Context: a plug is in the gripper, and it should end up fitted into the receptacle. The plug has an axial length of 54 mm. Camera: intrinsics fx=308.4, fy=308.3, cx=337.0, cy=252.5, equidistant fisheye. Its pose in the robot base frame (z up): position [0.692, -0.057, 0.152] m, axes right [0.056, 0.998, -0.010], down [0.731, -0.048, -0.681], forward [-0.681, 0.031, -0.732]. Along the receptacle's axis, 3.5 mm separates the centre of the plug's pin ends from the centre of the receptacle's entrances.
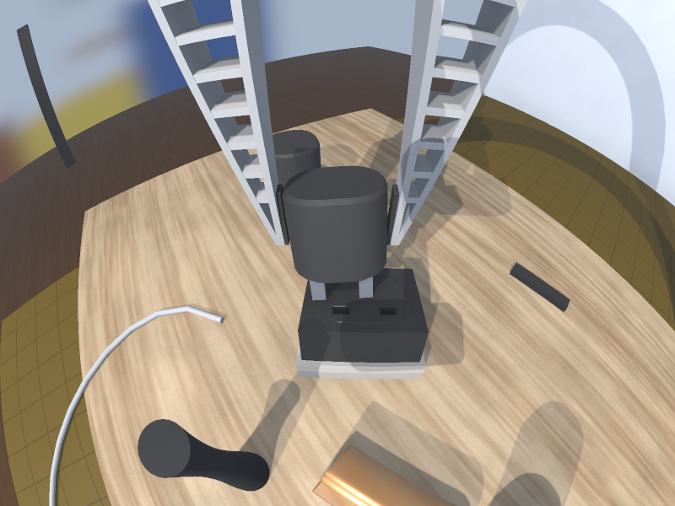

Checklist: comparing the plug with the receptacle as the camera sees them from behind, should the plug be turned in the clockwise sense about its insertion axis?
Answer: Yes

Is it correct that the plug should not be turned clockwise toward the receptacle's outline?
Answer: No

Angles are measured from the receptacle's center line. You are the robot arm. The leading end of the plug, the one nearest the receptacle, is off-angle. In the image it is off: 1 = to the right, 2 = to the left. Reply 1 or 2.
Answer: 1

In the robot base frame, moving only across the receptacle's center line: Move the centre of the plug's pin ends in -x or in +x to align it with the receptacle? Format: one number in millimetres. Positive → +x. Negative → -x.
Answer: 6.6

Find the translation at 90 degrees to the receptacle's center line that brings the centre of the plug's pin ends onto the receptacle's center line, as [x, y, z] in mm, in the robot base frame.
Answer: [6.6, 10.3, 1.5]

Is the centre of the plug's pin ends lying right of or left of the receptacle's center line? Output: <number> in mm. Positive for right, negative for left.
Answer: -11.0

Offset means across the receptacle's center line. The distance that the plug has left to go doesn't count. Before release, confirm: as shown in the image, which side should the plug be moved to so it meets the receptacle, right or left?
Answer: Right

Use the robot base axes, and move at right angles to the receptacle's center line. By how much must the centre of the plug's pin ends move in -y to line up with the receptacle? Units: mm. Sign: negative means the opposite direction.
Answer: -10.3

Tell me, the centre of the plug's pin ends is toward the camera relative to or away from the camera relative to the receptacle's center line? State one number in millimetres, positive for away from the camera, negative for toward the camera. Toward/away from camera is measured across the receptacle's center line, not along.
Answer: 5.5

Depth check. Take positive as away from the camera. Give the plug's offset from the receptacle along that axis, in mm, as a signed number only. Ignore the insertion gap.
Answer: +5.5

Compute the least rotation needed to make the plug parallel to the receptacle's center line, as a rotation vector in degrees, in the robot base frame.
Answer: [-4, -2, -1]

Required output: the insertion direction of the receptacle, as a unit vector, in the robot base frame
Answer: [0.26, -0.03, -0.97]

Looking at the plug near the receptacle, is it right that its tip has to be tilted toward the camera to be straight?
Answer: Yes
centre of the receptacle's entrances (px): (364, 297)
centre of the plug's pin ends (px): (342, 283)
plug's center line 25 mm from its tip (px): (339, 241)
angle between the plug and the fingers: 16.5°
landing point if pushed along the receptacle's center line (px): (342, 289)
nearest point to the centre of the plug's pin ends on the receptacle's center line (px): (364, 291)
